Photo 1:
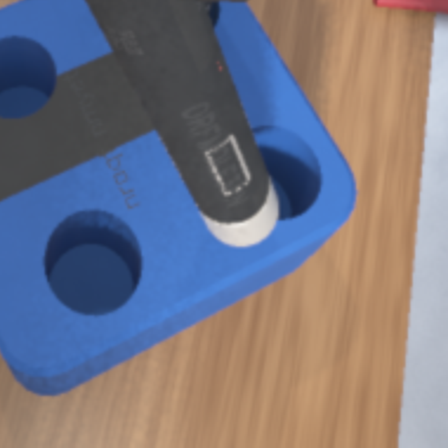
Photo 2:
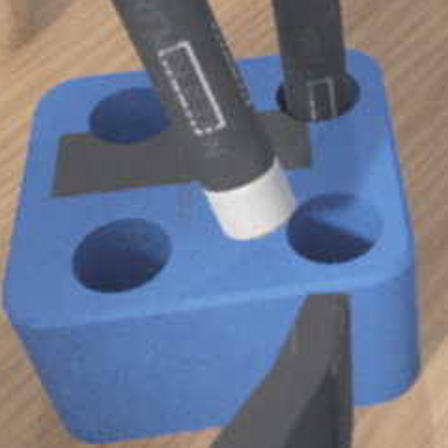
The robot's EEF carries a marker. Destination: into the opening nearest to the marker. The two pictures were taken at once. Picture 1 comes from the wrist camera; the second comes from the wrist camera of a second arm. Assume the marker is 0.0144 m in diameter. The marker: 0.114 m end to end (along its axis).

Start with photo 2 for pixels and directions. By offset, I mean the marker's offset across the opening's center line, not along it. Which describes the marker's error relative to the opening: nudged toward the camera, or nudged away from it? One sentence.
It's nudged toward the camera.

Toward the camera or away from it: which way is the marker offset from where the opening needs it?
Toward

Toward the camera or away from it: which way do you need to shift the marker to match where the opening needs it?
Away

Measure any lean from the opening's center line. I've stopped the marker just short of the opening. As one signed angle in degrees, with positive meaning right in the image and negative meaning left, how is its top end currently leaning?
-12°

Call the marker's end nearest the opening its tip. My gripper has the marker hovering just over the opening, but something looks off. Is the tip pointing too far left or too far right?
Too far right.

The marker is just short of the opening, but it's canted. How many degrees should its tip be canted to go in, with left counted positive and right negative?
+12°

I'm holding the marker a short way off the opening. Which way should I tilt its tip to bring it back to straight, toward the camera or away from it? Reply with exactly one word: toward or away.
away

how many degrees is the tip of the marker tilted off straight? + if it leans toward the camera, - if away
+16°

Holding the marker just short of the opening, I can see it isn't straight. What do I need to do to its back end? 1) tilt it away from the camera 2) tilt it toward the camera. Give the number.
2

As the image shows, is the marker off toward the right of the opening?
No

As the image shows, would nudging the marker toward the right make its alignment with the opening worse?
No
